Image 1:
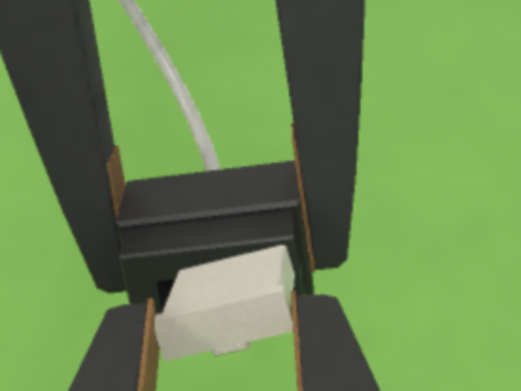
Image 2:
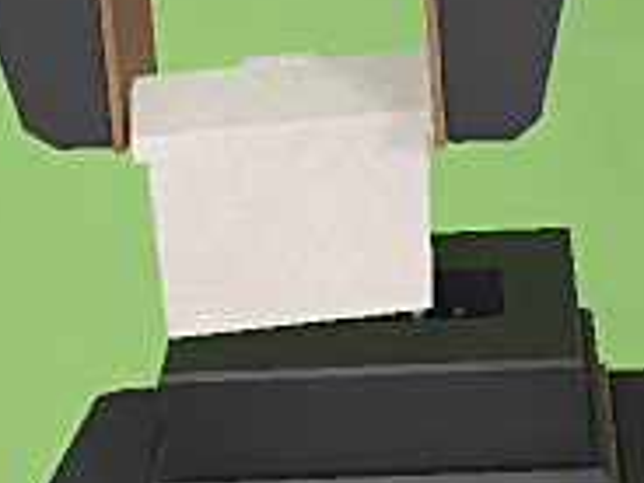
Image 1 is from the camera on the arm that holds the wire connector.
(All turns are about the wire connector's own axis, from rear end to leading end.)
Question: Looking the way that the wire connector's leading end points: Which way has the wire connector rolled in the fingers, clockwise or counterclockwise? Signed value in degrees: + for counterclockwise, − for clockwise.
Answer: 13
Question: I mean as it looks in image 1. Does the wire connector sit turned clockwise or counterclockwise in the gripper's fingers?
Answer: Counterclockwise
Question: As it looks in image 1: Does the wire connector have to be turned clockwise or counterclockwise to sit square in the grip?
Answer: Clockwise
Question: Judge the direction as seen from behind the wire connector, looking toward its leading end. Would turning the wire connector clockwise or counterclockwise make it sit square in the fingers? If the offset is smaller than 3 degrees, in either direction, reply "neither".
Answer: Clockwise
